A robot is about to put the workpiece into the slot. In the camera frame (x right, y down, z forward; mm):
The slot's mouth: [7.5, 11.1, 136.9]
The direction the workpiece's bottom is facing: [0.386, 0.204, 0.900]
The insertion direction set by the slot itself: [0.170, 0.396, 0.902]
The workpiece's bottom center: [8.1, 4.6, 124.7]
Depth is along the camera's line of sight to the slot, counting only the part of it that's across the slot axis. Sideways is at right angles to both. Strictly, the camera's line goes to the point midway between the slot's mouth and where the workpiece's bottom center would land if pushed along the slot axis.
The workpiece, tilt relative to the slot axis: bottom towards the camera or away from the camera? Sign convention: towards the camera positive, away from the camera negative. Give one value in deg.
-6.2

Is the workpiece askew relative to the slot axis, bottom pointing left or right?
Right

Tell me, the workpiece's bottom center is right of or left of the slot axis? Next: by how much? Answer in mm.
3.0 mm right
